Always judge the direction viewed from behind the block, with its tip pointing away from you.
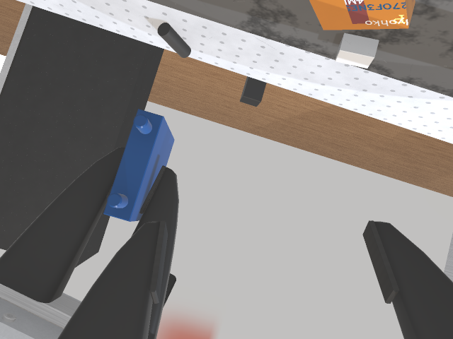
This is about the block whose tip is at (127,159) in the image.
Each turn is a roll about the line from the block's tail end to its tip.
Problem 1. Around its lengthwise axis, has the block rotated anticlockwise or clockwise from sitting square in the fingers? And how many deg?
9° clockwise
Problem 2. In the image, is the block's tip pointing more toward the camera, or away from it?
toward
